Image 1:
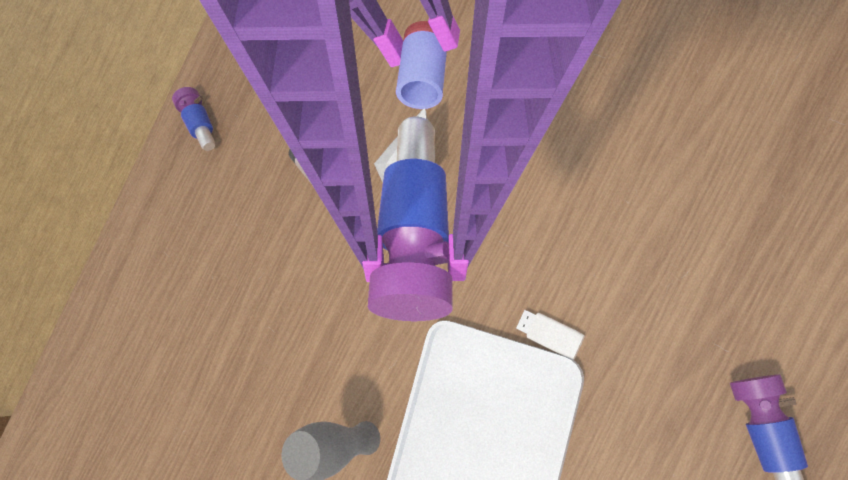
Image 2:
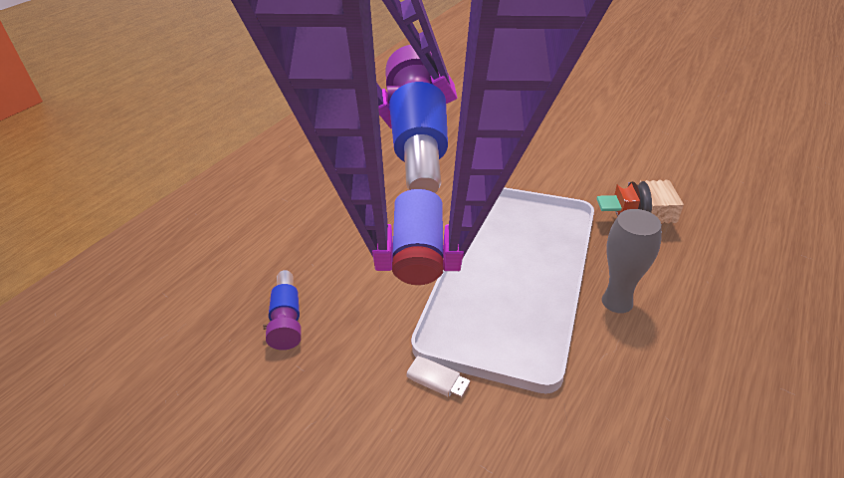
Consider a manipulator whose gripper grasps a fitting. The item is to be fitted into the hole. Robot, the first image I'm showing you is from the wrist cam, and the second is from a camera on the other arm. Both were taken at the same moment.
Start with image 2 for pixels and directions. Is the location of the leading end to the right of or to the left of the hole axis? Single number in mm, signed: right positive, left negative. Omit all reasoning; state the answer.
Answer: 2.0

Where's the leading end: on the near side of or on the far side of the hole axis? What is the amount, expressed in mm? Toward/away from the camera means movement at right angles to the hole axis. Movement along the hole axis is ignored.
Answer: Far side, 4.2 mm

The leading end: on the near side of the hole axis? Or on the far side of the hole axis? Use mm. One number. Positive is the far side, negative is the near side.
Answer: 4.2

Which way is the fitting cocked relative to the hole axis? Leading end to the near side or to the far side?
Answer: Near side

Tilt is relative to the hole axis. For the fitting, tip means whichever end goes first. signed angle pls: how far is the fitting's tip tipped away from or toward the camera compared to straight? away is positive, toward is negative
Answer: -2°

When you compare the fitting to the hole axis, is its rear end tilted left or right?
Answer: Left

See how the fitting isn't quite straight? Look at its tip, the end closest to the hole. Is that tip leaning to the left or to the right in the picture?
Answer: Right
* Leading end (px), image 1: [416, 126]
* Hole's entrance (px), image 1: [419, 93]
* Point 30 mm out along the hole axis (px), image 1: [411, 162]
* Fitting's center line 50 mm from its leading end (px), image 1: [412, 249]
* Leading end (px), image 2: [424, 187]
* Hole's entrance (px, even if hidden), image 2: [418, 204]
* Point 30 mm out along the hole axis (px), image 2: [419, 143]
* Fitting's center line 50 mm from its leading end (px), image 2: [417, 99]
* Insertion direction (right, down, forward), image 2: [-0.01, 0.83, -0.56]
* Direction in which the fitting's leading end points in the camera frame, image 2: [0.05, 0.81, -0.59]
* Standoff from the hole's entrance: 11.2 mm
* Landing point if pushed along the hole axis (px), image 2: [423, 211]
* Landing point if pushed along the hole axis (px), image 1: [419, 102]
